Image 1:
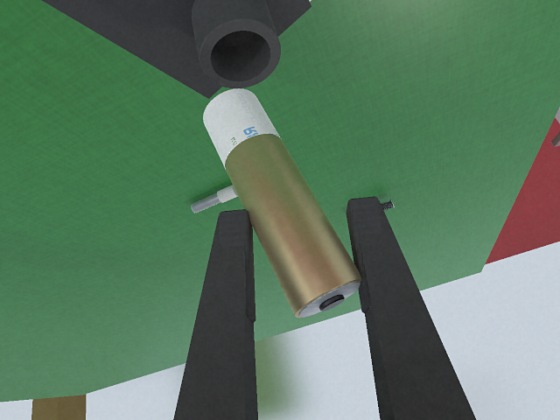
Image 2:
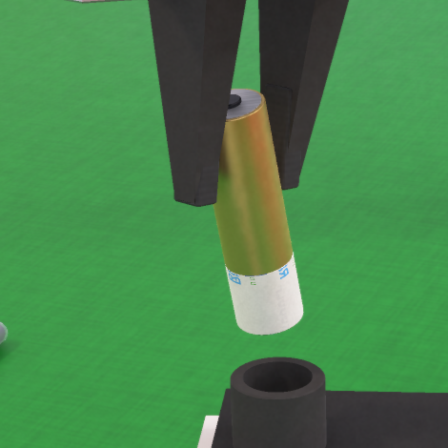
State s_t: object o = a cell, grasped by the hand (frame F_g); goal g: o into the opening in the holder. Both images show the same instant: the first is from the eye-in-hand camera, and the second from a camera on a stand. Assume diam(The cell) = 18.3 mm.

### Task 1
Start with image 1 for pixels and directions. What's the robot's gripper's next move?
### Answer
Tilt the cell's back end 12 degrees left, pivoting on its tip. Shift the cell 6.9 mm right and 8.0 mm towards the camera. Then slide it straight in.
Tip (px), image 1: x=231, y=111
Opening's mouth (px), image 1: x=241, y=57
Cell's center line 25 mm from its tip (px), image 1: x=262, y=172
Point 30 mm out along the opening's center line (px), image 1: x=260, y=133
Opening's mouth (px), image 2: x=277, y=376
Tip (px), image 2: x=270, y=316
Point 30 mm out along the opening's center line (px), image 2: x=274, y=273
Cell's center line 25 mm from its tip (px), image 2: x=255, y=238
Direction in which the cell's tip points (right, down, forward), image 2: [0.19, 0.86, 0.47]
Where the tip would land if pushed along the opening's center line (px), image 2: x=271, y=360
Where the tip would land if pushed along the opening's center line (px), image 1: x=224, y=82
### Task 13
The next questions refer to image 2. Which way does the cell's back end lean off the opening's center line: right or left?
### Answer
Left
